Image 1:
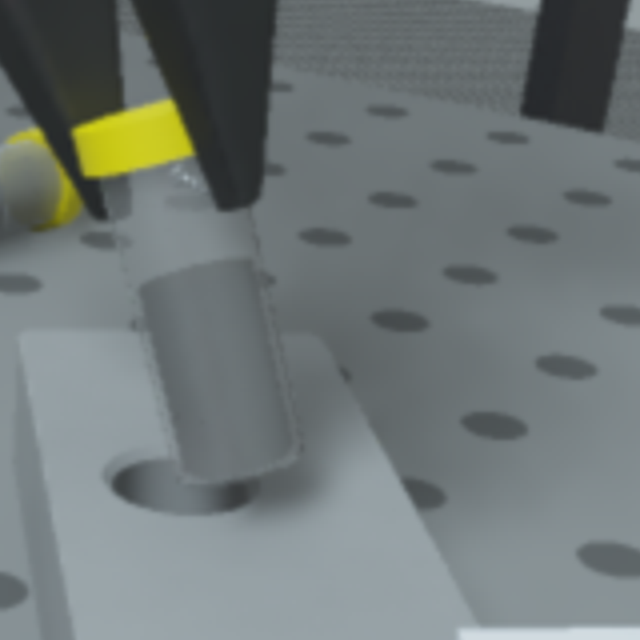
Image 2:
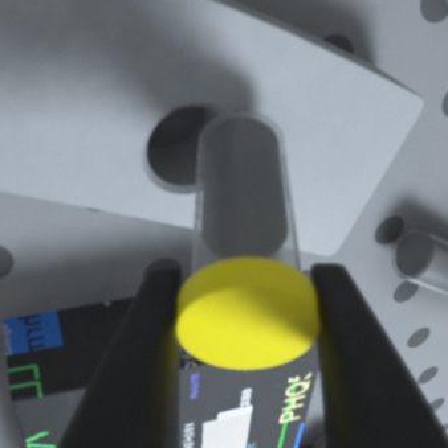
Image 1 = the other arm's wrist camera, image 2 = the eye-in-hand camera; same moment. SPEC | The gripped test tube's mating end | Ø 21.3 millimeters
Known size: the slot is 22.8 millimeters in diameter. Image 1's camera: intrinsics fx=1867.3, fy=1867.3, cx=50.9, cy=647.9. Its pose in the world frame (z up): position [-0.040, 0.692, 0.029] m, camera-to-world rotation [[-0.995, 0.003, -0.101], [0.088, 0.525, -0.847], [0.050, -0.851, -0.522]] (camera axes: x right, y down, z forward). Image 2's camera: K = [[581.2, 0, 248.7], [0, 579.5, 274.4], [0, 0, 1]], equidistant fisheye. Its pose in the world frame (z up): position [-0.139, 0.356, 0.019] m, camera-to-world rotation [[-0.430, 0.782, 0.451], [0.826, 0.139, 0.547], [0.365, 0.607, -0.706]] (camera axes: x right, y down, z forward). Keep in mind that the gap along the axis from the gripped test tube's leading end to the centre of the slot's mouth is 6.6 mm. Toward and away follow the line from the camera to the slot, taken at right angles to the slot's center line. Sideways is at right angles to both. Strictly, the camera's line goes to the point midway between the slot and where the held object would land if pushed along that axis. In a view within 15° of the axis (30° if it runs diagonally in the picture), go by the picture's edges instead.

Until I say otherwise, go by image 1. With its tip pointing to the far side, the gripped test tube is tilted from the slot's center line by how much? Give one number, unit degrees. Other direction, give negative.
-10

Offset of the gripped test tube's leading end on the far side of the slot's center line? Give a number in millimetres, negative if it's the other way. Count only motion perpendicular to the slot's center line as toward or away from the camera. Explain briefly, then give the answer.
Image 1: tip at (240, 466), slot at (181, 479)
Image 2: tip at (241, 143), slot at (191, 149)
Let g be the gap along the axis, d the offset away from image 1's camera, and s the offset to the right in image 1
s ≈ 9.2 mm
In image 1 it looks 2.9 mm out along the axis: 0.9 g + 0.44 d - 0.01 s = 2.9
In image 2 it looks 5.3 mm out along the axis: 0.52 g - 0.77 d - 0.36 s = 5.3
Solving: g = 6.6 mm, d = -6.7 mm
Final answer: -6.7

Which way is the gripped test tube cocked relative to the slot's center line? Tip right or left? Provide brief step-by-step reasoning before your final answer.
Tip at (240, 466)
50 mm back along its center line: (166, 153)
If it were straight, that would be at (275, 156)
The difference has a component of 109.7 px left
At about 6.76 px/mm, that's 109.7 / 6.76 = 16.2 mm
Its rear end leans asin(16.2 / 50) = 19° that way, so its tip points right
Final answer: right
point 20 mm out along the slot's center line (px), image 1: (192, 366)
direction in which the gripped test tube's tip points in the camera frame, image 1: [0.26, 0.91, 0.32]
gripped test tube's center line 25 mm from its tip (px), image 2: (244, 211)
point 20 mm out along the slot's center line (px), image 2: (217, 188)
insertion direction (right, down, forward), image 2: [-0.37, -0.61, 0.71]
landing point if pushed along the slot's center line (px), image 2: (232, 132)
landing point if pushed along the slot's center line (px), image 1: (236, 502)
